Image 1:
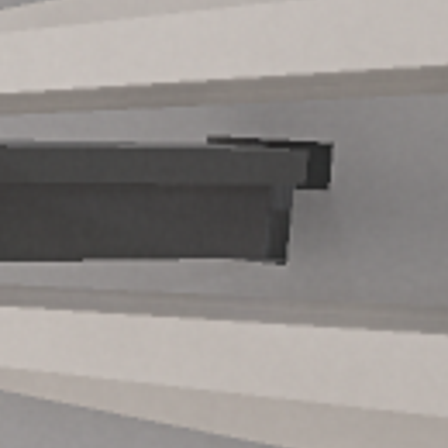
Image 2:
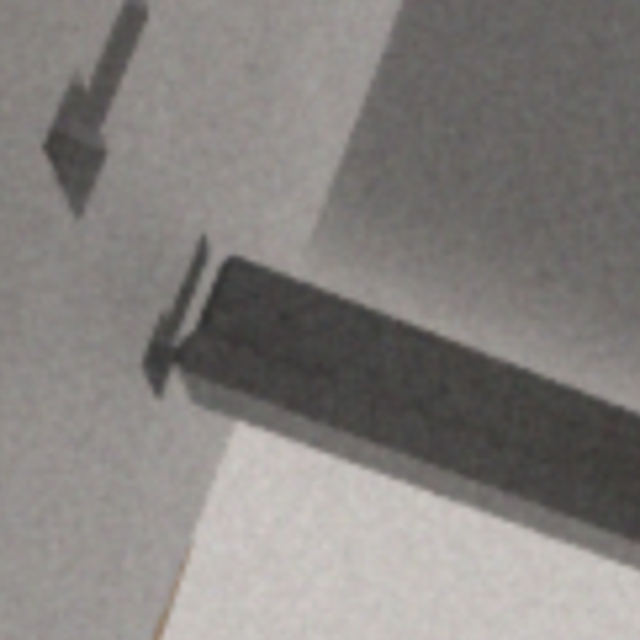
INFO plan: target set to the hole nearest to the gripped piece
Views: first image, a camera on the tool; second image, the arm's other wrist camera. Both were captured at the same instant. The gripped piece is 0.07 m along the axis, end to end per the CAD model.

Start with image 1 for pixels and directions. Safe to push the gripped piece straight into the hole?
Yes. It's lined up and straight, so guide it straight in.

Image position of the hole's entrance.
(262, 200)

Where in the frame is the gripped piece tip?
(251, 201)

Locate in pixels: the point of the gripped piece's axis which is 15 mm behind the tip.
(106, 201)

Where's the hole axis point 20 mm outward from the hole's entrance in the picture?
(66, 200)

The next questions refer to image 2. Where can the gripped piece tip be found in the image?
(201, 320)

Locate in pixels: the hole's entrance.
(178, 312)

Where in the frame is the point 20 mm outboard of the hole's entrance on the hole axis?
(509, 440)

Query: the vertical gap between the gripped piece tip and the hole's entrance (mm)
1.3 mm

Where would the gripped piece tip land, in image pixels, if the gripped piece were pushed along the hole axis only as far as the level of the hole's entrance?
(178, 311)

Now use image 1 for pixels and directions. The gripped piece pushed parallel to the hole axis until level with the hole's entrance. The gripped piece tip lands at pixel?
(264, 201)
